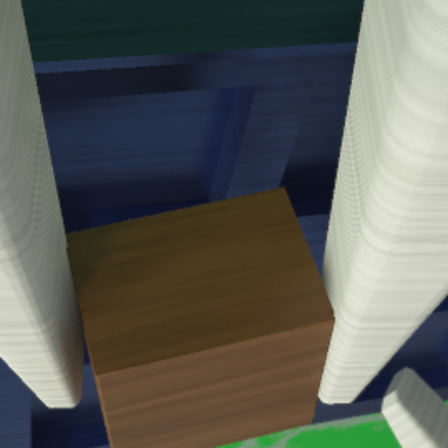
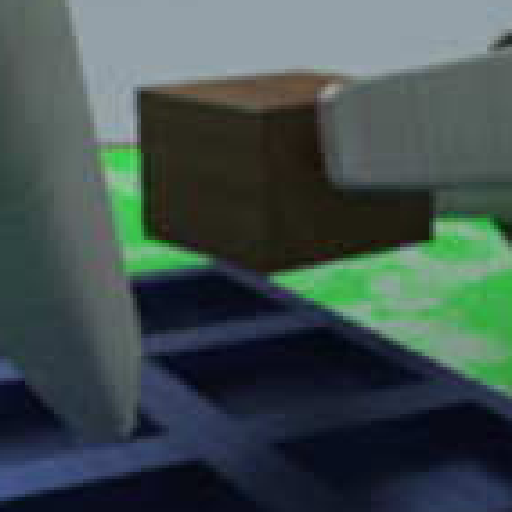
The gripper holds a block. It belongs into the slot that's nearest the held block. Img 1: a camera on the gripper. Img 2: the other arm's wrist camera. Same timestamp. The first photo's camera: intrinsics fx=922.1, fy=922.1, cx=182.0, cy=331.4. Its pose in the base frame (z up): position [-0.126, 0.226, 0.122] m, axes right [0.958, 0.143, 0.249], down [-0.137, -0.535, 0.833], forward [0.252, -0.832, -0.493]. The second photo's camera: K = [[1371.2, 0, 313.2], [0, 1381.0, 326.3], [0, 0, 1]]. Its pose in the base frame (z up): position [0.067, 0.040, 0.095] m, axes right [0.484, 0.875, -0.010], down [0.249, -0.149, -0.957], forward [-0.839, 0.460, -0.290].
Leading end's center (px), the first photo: [177, 272]
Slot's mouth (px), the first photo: [137, 171]
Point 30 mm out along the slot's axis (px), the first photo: [189, 343]
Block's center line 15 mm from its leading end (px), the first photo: [205, 365]
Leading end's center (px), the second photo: [286, 240]
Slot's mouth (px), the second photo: [285, 367]
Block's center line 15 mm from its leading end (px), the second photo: [284, 129]
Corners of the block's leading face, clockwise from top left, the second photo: [142, 238], [303, 209], [433, 243], [264, 278]
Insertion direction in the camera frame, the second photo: [0.01, 0.96, 0.29]
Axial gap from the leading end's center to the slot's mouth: 18.6 mm
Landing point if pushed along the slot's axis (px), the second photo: [288, 370]
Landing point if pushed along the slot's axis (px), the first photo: [146, 171]
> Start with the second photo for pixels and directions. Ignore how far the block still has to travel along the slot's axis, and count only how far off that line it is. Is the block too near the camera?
Yes
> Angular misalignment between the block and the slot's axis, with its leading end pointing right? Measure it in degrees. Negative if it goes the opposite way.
0
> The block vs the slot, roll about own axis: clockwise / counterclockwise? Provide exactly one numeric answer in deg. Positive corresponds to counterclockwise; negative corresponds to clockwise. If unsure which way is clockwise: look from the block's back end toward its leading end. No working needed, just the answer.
+10
